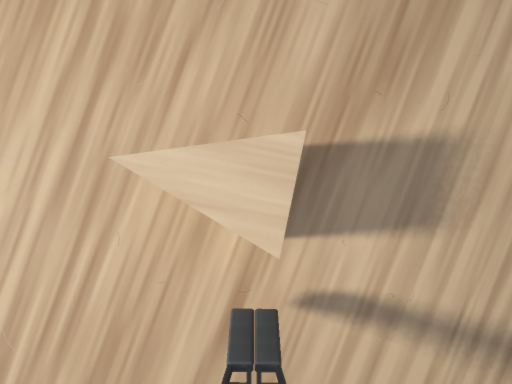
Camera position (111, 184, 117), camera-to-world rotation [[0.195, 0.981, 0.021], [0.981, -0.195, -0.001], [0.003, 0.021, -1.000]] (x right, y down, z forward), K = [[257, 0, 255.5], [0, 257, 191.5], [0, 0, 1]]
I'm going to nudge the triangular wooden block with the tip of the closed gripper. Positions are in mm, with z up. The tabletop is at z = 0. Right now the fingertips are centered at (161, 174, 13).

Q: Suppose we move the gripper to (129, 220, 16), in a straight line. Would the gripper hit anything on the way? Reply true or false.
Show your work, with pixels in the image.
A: Path of the gripper's tip: (254, 313) to (352, 215)
Height above the table: 13 mm to 16 mm
Nothing is in the way.
Answer: false

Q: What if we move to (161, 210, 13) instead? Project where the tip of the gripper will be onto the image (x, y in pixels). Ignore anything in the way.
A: (341, 296)

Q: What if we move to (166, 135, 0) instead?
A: (173, 325)

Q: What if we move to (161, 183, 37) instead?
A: (281, 345)

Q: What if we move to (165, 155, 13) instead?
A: (212, 331)
